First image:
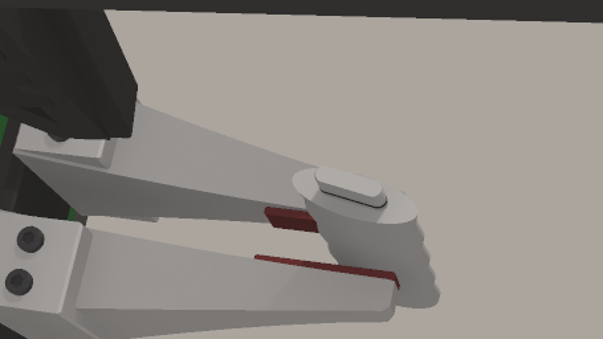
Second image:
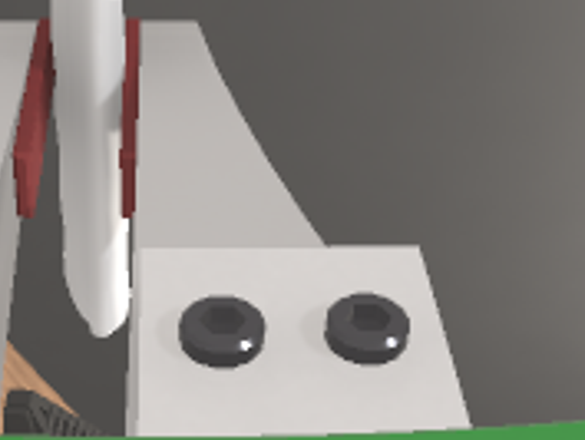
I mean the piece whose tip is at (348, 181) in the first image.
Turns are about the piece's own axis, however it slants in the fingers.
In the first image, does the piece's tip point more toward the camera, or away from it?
toward
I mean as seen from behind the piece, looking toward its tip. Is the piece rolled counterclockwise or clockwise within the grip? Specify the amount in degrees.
10.2° counterclockwise
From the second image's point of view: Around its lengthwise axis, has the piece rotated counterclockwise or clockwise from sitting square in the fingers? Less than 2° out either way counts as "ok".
counterclockwise
